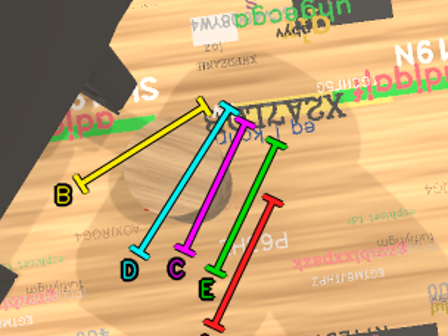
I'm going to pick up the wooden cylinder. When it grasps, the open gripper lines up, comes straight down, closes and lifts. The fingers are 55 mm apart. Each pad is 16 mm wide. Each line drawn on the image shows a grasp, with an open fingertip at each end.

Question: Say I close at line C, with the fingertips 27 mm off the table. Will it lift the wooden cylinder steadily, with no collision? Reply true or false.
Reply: true
